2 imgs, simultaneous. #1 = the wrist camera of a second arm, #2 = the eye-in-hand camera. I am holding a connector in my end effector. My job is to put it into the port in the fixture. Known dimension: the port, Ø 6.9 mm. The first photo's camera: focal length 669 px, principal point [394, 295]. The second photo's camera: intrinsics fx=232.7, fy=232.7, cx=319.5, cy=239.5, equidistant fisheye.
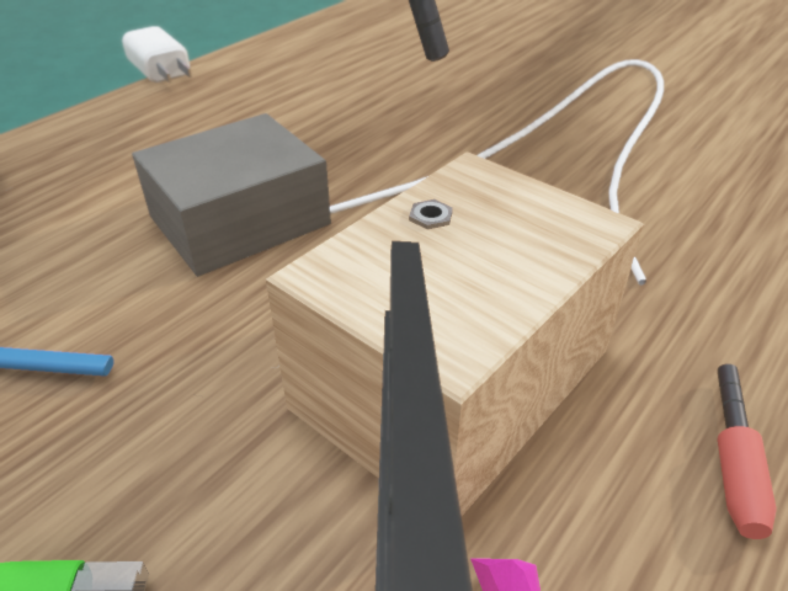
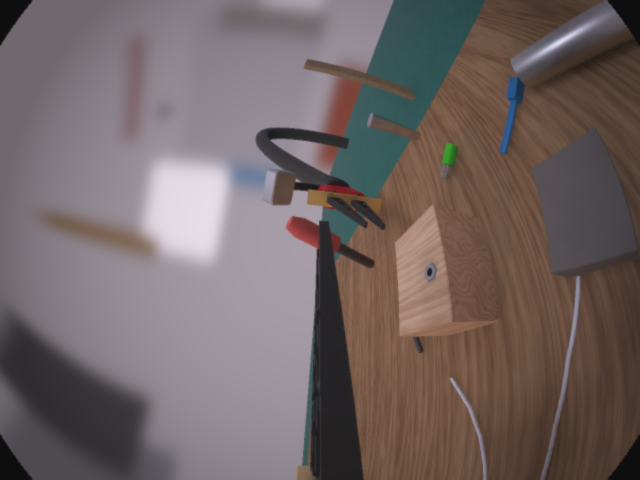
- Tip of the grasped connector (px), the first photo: [438, 57]
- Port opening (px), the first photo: [431, 211]
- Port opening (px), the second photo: [429, 272]
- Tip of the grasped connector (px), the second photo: [372, 264]
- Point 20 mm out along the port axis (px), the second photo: [407, 268]
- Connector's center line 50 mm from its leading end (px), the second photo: [306, 230]
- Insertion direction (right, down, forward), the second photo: [0.97, 0.17, 0.15]
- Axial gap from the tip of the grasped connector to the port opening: 47.1 mm
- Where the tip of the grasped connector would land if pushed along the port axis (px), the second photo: [430, 273]
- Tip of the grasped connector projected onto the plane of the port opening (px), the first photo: [432, 209]
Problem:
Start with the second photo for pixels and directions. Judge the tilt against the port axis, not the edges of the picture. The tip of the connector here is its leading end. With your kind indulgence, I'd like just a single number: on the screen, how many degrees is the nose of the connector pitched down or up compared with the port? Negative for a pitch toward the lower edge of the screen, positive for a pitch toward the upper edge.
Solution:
-15°
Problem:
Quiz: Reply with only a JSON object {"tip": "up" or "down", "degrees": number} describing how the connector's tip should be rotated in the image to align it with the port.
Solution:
{"tip": "up", "degrees": 15}
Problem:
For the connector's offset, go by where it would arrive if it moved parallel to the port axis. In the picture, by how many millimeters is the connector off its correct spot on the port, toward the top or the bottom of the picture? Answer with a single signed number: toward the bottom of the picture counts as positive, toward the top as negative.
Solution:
+0.7 mm
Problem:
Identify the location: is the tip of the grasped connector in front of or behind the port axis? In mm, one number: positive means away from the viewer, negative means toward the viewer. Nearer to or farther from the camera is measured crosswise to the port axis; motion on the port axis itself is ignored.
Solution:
-0.8
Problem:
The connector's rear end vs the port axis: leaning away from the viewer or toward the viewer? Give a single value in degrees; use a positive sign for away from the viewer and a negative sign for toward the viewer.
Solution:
-13
